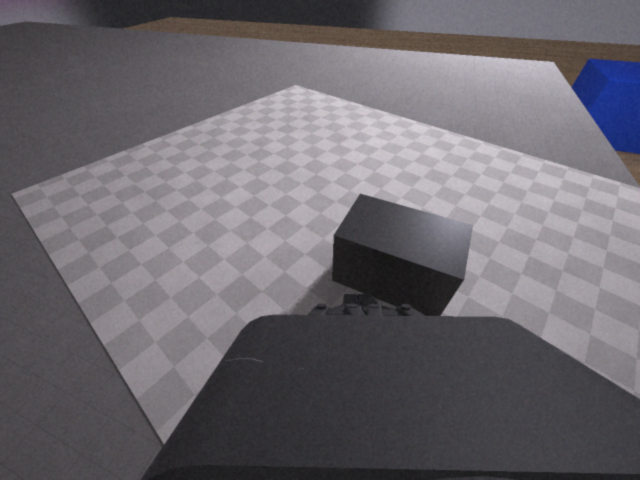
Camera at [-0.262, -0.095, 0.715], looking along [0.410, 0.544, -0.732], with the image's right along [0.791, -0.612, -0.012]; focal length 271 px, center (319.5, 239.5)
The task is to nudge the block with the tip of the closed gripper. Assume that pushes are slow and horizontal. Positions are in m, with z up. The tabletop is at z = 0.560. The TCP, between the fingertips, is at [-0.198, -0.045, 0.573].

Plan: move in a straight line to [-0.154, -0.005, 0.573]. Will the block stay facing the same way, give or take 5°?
No

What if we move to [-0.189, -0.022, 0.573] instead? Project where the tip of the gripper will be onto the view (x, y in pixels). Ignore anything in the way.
[342, 274]
